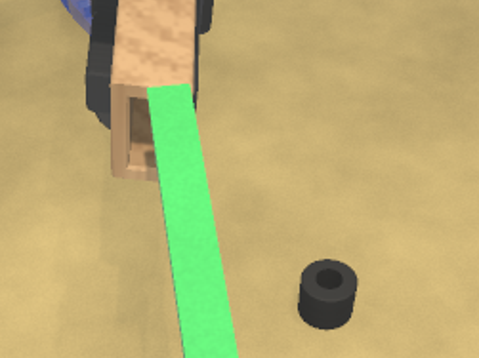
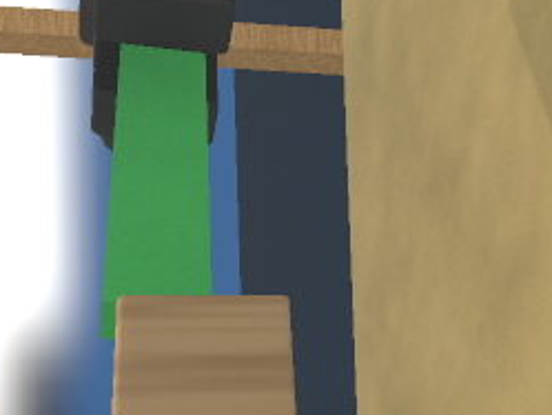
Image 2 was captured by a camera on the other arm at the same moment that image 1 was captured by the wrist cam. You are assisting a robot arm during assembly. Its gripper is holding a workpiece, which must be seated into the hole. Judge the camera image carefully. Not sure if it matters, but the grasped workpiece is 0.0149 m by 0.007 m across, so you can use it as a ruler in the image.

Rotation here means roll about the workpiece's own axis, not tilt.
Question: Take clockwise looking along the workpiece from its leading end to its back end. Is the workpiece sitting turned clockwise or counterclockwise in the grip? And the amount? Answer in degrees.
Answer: 0 degrees
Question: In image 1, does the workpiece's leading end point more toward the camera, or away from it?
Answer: away
